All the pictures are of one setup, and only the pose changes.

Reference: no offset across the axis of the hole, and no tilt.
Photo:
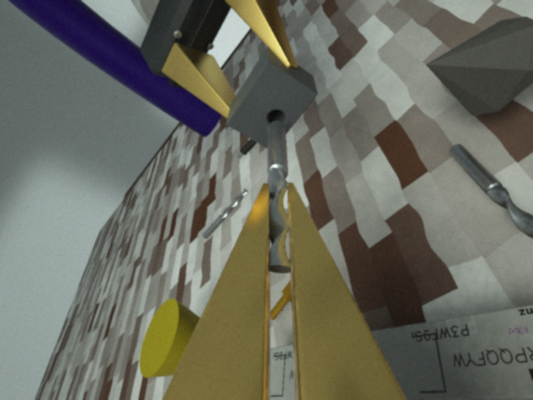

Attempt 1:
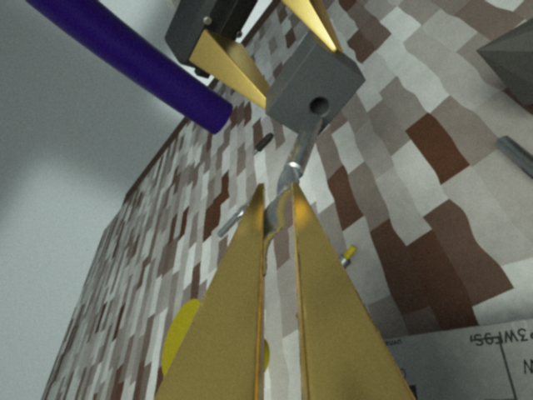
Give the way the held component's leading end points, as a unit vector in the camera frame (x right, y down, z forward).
[0.31, -0.68, 0.67]

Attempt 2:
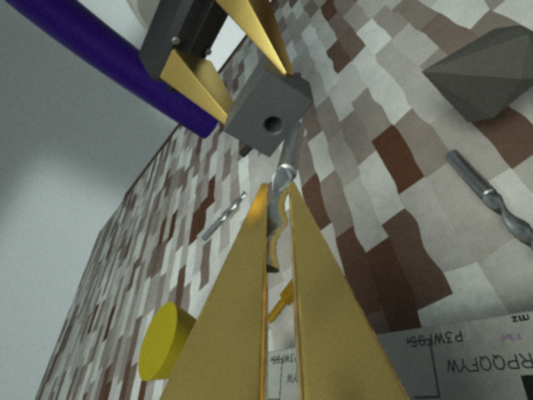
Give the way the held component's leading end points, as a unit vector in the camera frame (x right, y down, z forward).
[0.17, -0.63, 0.76]

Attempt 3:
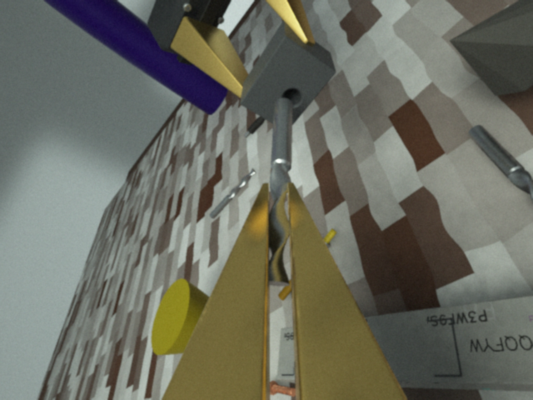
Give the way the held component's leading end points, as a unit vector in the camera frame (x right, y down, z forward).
[0.06, -0.81, 0.59]

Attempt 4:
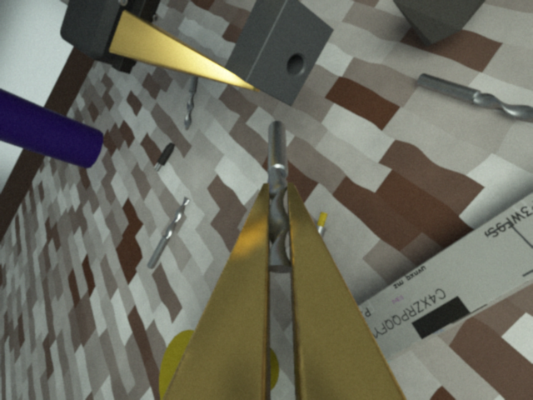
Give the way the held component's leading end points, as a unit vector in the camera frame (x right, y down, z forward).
[0.01, -0.63, 0.77]

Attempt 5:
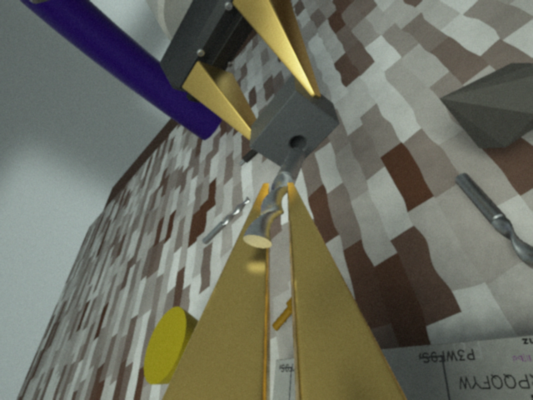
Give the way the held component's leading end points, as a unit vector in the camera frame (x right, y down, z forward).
[0.21, -0.39, 0.90]

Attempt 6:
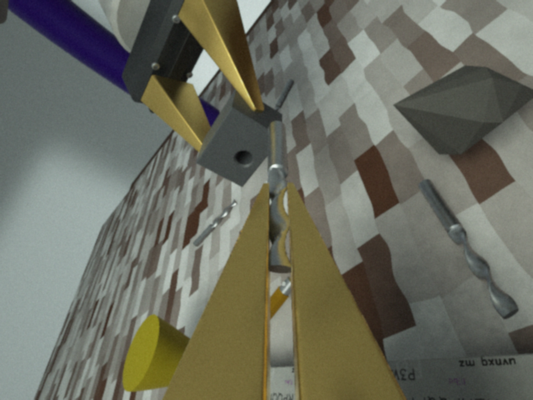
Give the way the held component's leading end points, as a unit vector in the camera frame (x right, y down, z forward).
[0.01, -0.63, 0.77]

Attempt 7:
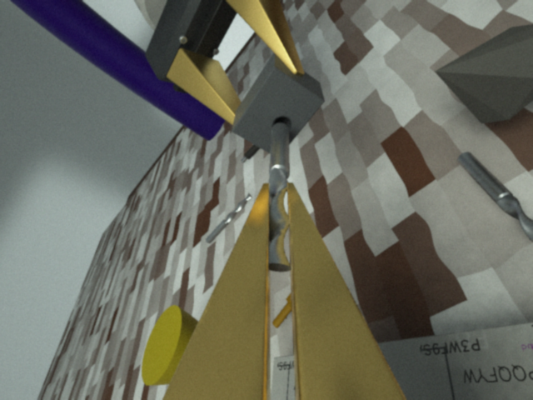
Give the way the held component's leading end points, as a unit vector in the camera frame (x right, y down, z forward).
[0.04, -0.62, 0.79]
